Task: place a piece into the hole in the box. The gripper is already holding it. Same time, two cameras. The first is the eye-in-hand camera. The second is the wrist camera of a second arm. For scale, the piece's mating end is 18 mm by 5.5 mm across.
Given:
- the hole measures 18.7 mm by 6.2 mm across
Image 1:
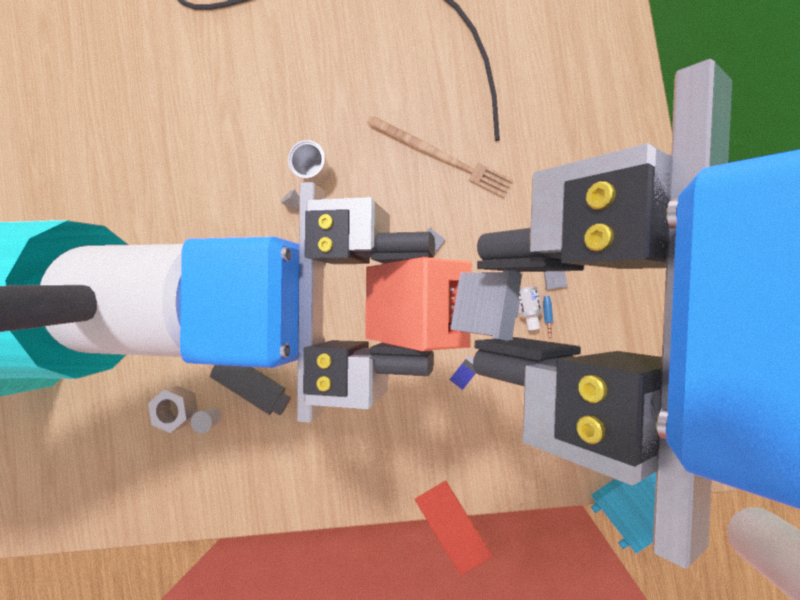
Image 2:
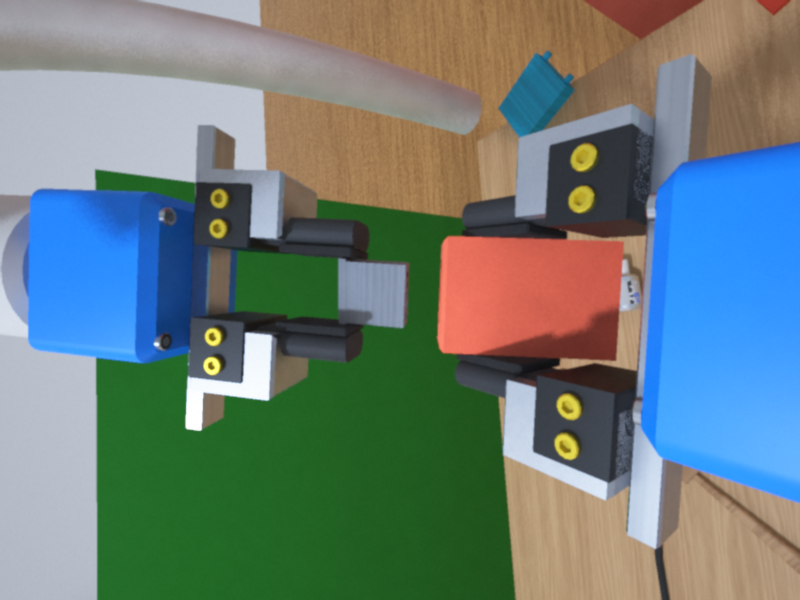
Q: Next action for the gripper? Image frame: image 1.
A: Tilt the piece's back end 6° towards the camera, pivoting on its leading end. Turn it 11° counterclockwise, as seen from its back end. Move the piece 1.5 mm down in the image and 5.4 mm away from the camera. Then push it straight in.
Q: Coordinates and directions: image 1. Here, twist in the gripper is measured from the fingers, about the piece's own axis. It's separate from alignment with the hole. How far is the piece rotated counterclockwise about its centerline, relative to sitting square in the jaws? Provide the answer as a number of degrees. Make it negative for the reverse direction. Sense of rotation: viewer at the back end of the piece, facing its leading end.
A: -11
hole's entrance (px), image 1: (455, 306)
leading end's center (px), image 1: (461, 302)
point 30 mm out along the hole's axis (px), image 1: (522, 309)
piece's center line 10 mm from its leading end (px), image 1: (485, 303)
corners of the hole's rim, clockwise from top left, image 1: (448, 279), (462, 280), (462, 333), (448, 334)
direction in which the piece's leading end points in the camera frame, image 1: [-0.59, -0.04, 0.81]
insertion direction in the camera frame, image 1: [-0.50, -0.01, 0.87]
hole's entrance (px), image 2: (440, 290)
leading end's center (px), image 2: (406, 295)
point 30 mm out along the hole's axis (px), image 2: (340, 286)
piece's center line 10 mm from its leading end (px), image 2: (372, 292)
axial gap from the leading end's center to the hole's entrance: 9.7 mm
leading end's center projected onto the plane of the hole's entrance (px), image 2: (440, 296)
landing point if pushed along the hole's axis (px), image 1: (442, 302)
